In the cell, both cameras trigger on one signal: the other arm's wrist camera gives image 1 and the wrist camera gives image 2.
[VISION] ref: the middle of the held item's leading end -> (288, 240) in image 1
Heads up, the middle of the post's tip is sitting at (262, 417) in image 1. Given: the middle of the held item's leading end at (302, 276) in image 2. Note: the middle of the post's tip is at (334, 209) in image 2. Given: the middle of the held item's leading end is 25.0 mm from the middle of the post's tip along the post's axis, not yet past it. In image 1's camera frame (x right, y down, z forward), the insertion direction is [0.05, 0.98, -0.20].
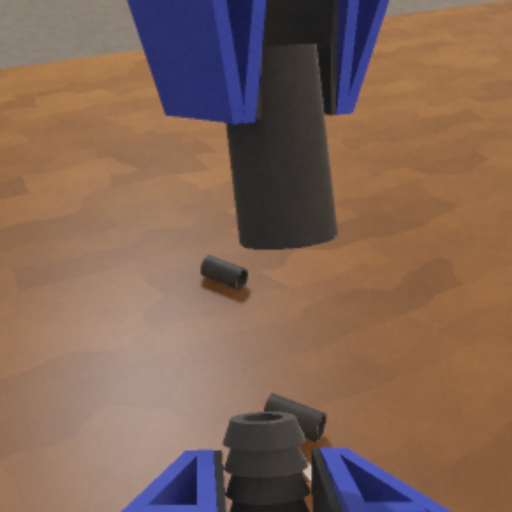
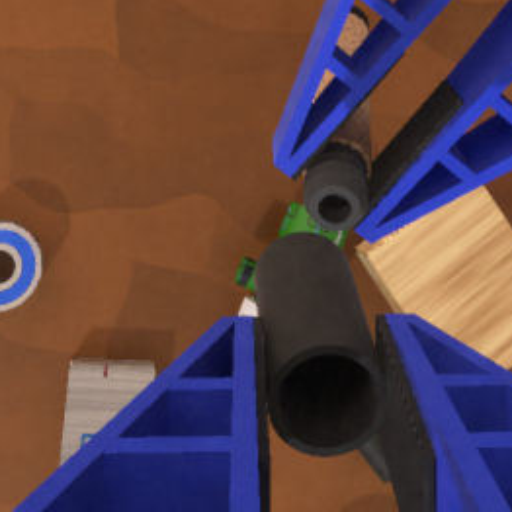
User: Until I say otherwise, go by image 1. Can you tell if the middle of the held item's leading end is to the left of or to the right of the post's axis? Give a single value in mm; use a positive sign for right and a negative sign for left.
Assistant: 5.8

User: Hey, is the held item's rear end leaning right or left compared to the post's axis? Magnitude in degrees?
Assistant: left, 2°

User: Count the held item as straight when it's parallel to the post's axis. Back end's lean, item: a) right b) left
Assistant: b

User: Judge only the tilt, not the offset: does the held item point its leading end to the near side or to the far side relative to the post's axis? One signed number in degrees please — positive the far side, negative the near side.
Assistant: 12

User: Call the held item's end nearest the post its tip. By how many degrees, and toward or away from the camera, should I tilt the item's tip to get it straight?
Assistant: 12 degrees, toward the camera.
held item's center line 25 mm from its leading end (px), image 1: (269, 75)
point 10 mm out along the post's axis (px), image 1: (257, 345)
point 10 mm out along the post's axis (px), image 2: (333, 241)
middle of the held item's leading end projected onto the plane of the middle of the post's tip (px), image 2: (311, 188)
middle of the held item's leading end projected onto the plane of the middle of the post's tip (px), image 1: (302, 415)
